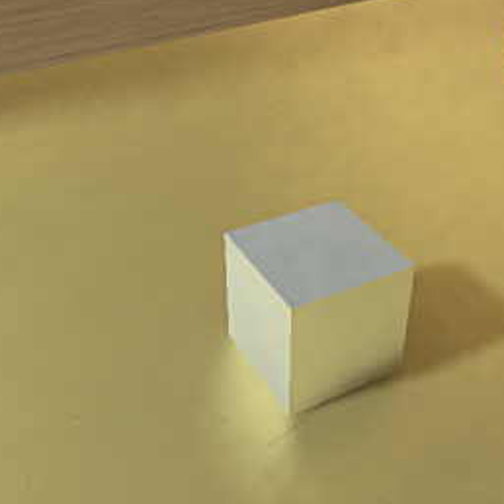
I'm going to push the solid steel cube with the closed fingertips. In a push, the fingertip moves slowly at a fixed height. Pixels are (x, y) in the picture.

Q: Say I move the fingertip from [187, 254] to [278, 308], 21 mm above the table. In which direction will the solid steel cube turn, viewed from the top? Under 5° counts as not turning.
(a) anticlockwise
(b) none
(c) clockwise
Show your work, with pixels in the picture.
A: In the picture, it goes mostly right.
The center of mass is at [314, 302].
The push's line passes below the center of mass.
Pushing right, below the center of mass, turns it counterclockwise.
Answer: a
